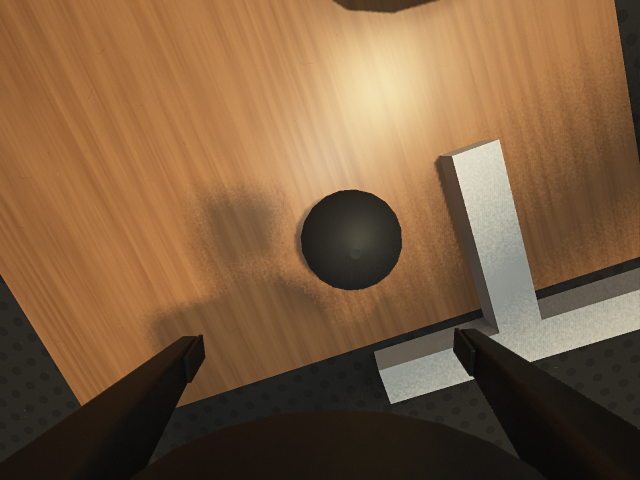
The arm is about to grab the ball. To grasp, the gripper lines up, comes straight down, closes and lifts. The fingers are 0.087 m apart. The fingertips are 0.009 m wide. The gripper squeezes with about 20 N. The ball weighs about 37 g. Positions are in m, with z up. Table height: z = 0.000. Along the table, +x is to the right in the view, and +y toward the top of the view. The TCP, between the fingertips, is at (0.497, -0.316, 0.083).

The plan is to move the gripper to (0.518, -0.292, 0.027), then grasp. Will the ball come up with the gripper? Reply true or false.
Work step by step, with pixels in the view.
Open fingertips: (279, 240) and (459, 235)
Their height above the table: 0.027 m
Way in: clear.
The fingers overlap it by 0.022 m from their tips.
Width at the pads: 0.047 m
Once gripped, the pads press on it about 10° from head-on.
Weight: about 37 g
Center of mass: (351, 239), 0.002 m horizontally from the middle of where it's gripped
The pads can hold that.
Answer: true
